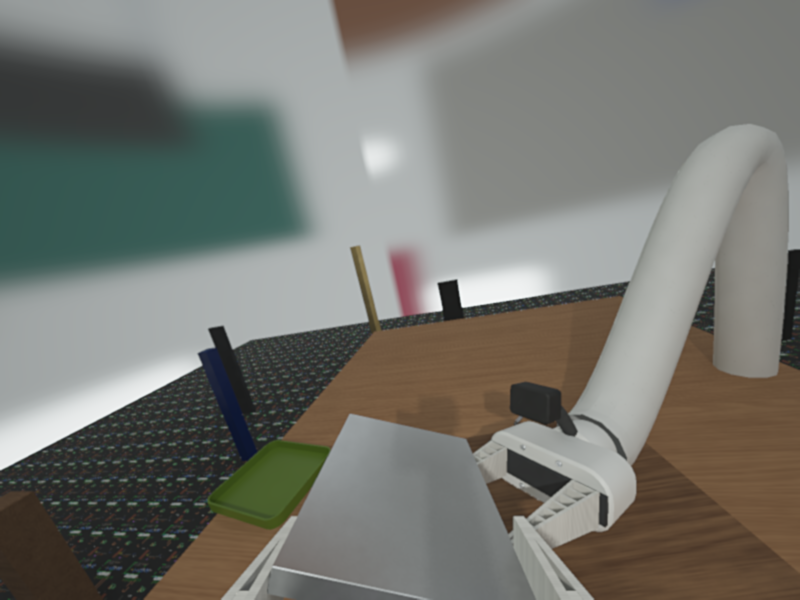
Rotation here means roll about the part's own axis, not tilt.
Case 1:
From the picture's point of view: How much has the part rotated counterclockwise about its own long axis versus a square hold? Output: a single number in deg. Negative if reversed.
-13
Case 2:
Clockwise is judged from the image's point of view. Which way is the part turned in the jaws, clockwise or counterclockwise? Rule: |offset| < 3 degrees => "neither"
Clockwise
